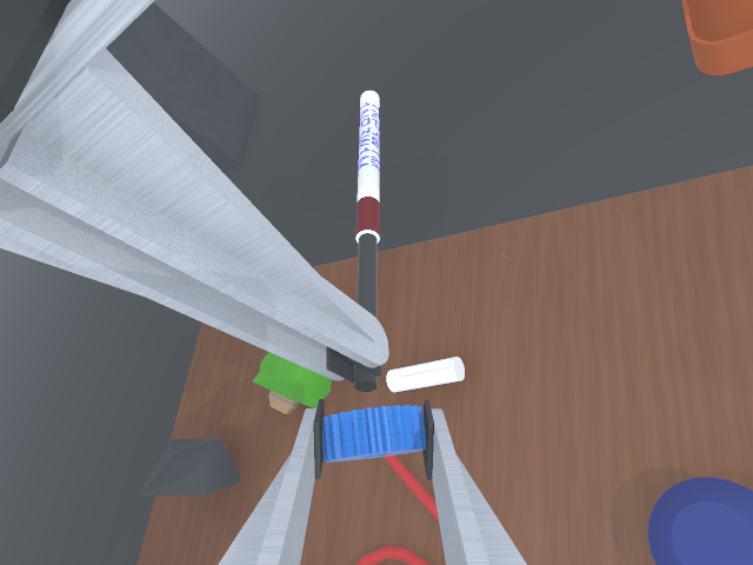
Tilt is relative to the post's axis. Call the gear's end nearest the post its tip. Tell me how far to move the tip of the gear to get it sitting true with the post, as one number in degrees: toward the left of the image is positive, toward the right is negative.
-7°
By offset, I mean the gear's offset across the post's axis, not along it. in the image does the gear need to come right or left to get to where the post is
left
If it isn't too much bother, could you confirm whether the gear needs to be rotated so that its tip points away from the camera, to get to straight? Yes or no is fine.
Yes
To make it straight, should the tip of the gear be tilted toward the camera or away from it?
The tip should be tilted 20° away from the camera.
